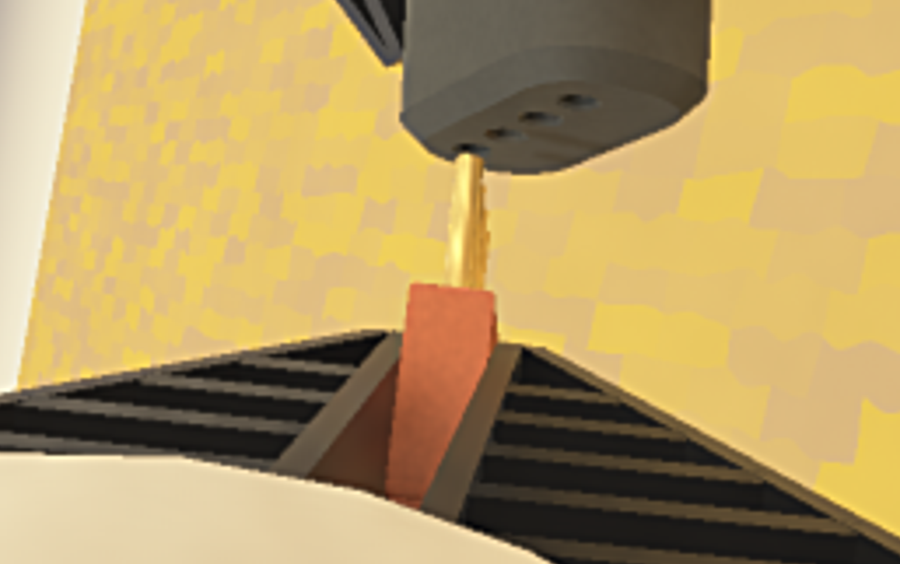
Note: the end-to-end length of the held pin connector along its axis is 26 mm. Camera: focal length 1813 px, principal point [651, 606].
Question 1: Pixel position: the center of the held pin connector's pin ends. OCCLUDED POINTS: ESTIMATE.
[474, 197]
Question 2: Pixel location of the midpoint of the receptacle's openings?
[522, 127]
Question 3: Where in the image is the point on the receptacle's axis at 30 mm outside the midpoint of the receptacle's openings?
[501, 527]
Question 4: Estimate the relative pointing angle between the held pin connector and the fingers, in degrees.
58
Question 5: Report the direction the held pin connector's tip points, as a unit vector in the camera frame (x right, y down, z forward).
[0.09, -0.98, 0.15]
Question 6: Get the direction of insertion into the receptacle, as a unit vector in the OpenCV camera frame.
[0.05, -1.00, 0.05]
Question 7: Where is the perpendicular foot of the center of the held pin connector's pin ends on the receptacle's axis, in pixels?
[520, 178]
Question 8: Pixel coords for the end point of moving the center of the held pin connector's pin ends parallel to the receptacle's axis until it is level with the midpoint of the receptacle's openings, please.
[477, 149]
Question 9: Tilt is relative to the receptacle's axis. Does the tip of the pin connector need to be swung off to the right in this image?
No.
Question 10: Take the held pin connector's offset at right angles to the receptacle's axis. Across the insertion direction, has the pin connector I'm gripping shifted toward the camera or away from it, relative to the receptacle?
It has shifted away from the camera.
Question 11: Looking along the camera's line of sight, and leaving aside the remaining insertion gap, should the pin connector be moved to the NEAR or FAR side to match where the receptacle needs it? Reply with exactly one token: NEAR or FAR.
NEAR
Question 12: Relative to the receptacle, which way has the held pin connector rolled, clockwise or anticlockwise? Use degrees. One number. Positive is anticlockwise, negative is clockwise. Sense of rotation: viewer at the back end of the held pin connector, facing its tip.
32
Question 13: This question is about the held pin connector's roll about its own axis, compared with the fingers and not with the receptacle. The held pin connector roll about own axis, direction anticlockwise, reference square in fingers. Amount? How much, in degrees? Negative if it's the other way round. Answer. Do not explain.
0
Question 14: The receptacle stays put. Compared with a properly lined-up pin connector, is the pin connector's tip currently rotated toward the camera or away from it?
The tip is rotated 5° away from the camera.
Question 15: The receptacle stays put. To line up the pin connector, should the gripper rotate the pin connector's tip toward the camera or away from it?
Rotate the tip 5° toward the camera.
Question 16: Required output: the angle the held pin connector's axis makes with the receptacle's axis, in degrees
6
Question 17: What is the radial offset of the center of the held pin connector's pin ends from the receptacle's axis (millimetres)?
7
